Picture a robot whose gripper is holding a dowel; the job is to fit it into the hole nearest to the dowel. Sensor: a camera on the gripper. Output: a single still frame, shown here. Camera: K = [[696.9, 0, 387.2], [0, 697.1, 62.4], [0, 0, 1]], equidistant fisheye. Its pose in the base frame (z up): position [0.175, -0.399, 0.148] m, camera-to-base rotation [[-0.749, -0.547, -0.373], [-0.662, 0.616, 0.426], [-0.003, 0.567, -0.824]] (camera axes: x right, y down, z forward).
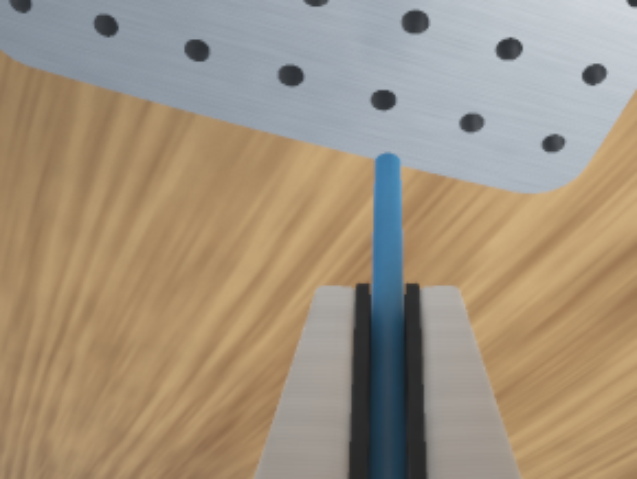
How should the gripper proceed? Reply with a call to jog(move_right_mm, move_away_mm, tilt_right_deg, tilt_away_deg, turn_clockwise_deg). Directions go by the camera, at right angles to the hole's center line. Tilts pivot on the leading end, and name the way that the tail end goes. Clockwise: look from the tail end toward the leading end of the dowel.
jog(-0.9, -0.4, 0, 2, 0)
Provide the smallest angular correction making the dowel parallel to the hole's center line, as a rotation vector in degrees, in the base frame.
[-2, -1, 0]
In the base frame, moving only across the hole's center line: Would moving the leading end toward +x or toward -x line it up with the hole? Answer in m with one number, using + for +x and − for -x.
0.0009
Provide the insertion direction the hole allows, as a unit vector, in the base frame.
[0.00, 0.00, -1.00]
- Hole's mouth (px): (383, 100)
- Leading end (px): (387, 163)
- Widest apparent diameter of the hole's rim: 26 px
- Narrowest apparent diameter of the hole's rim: 21 px
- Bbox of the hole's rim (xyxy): [370, 89, 396, 110]
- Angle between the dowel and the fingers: 0°
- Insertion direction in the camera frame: [0.00, -0.57, 0.82]
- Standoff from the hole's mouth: 0.0175 m
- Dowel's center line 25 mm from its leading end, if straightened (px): (387, 275)
